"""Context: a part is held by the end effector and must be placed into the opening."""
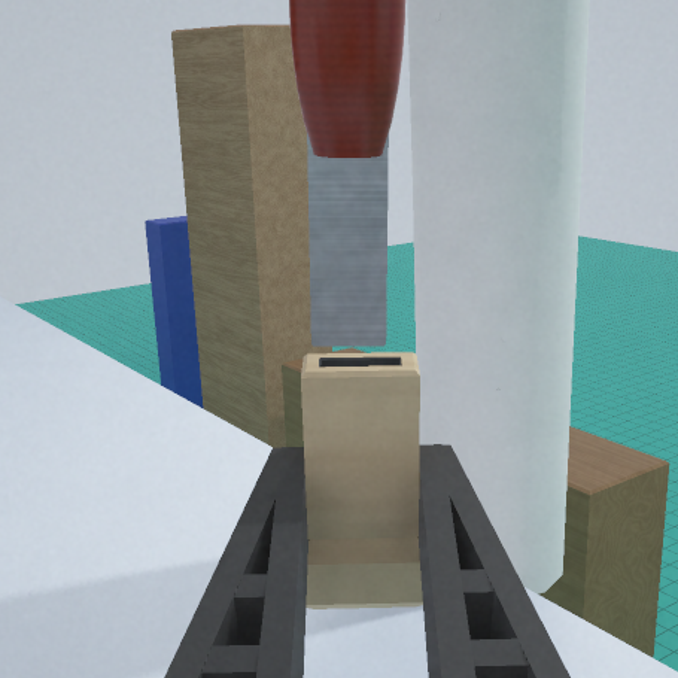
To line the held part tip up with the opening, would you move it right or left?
Right
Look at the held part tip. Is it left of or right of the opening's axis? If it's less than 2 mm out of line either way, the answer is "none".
none
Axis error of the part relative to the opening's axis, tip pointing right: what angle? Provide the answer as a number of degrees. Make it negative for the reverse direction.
-1
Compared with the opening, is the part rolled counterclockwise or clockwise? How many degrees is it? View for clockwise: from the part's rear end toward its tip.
0 deg
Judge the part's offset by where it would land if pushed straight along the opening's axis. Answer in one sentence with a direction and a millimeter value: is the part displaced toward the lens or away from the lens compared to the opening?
It is displaced 3.8 mm toward the lens.
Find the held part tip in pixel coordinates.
(348, 344)
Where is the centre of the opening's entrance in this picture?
(360, 361)
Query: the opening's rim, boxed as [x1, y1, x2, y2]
[320, 357, 400, 366]
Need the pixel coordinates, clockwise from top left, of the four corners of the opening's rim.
(321, 358), (399, 357), (400, 364), (320, 366)
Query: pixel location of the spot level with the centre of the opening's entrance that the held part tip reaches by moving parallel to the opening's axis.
(349, 378)
